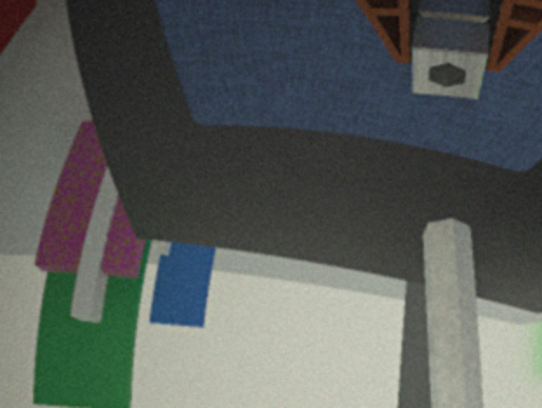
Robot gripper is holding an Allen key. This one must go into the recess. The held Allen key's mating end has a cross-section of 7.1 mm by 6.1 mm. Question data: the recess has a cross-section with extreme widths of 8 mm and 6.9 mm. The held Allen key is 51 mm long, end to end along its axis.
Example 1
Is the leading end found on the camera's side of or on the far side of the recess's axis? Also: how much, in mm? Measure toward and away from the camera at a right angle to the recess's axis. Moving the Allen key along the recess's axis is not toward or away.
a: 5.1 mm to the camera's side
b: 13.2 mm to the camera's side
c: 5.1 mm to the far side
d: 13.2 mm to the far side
a

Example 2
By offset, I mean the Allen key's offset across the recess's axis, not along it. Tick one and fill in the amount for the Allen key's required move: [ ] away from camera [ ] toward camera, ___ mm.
Away from camera, 5.1 mm
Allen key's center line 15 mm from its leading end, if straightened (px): (437, 328)
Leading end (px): (446, 227)
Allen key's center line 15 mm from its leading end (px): (452, 326)
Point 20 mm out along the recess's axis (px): (438, 161)
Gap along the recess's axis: 33.7 mm
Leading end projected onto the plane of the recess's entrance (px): (460, 59)

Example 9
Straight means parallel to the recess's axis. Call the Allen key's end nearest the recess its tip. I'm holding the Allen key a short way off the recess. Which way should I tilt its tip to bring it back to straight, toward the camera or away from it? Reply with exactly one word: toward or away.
toward

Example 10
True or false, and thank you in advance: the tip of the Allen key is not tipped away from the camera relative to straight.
False

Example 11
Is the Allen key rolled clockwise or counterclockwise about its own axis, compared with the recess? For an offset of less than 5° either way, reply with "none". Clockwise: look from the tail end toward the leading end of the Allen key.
Clockwise

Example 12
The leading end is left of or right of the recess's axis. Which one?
Right
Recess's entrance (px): (447, 75)
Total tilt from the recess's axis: 12°
